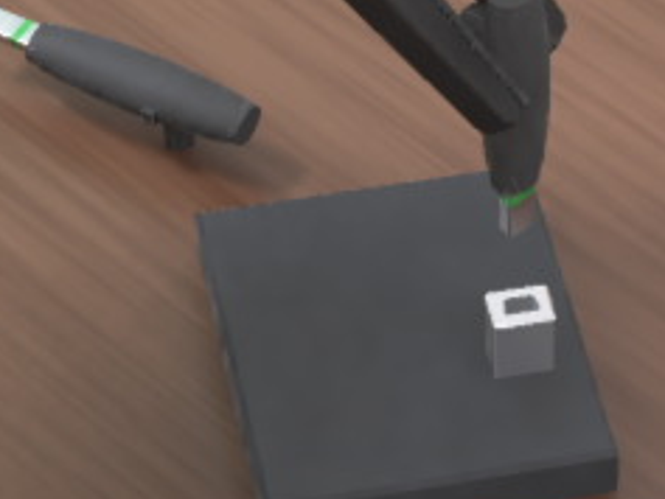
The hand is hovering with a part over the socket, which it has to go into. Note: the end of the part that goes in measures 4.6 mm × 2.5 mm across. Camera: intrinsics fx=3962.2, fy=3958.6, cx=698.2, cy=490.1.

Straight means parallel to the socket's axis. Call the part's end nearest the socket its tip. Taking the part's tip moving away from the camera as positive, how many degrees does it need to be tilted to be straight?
-3°

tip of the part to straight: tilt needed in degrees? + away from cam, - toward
-3°

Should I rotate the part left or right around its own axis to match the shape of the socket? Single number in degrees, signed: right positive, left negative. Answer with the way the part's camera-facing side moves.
-28

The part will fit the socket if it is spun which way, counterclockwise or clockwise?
clockwise

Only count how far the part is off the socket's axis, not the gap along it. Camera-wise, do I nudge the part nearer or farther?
nearer

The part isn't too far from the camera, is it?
Yes, it is.

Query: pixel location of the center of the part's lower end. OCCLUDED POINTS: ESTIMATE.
(516, 224)

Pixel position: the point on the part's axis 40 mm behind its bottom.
(513, 20)

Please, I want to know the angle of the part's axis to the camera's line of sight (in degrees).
40°

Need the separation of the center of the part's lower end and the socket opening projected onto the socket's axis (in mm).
12.0 mm

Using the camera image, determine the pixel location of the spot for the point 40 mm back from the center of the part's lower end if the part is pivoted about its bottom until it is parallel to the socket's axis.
(520, 7)

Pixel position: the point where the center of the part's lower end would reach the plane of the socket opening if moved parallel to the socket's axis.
(515, 285)
